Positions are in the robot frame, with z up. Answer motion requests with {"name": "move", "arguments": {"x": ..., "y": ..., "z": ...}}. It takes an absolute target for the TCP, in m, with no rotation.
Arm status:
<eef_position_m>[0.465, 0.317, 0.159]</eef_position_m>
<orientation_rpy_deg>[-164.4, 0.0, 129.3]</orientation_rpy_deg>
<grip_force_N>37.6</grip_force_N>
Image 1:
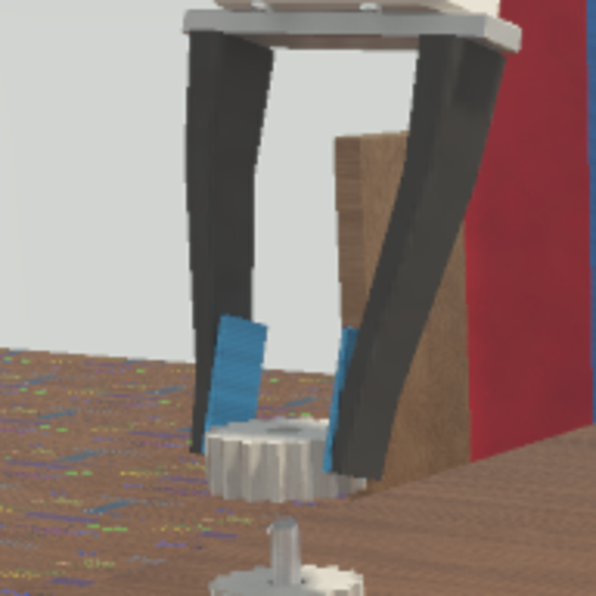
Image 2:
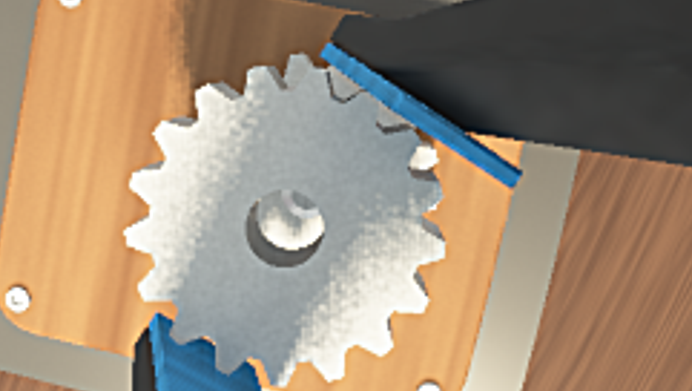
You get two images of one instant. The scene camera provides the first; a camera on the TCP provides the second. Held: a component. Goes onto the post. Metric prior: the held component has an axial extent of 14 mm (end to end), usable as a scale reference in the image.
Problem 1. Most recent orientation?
[-164.4, 0.0, 129.3]
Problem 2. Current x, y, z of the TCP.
[0.465, 0.317, 0.159]
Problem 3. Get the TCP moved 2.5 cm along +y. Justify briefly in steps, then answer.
Now at [0.465, 0.317, 0.159]
Move by [0.000, 0.025, 0.000]
x: 0.465 + 0.000 = 0.465
y: 0.317 + 0.025 = 0.342
z: 0.159 + 0.000 = 0.159
Answer: {"name": "move", "arguments": {"x": 0.465, "y": 0.342, "z": 0.159}}
